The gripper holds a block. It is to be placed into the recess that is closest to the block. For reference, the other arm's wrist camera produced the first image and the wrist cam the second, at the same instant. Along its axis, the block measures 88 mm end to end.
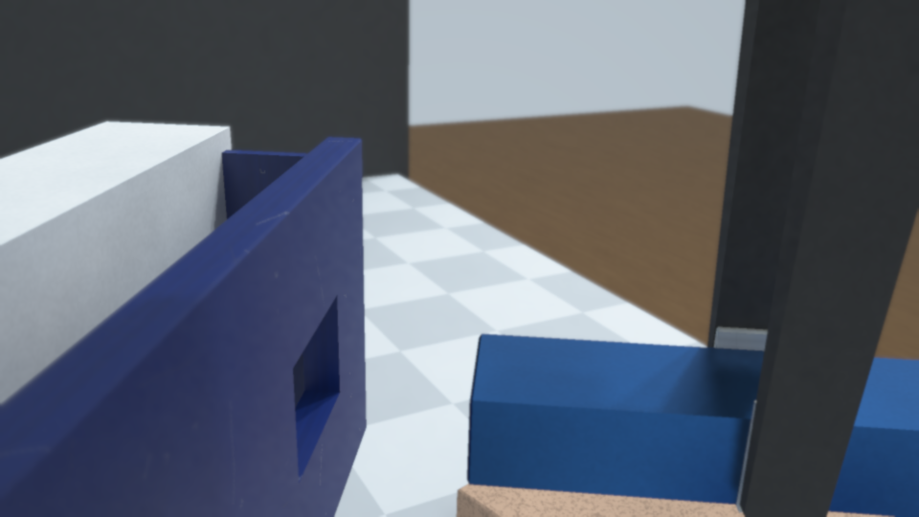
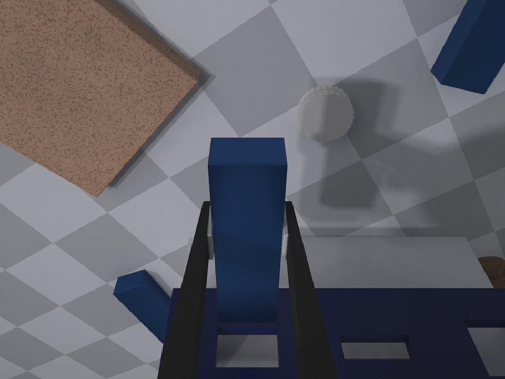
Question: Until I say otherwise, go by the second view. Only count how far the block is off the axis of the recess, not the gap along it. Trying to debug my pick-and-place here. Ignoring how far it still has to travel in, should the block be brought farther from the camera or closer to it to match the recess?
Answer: Closer
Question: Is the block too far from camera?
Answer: Yes
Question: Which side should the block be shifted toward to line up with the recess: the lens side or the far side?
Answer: the lens side
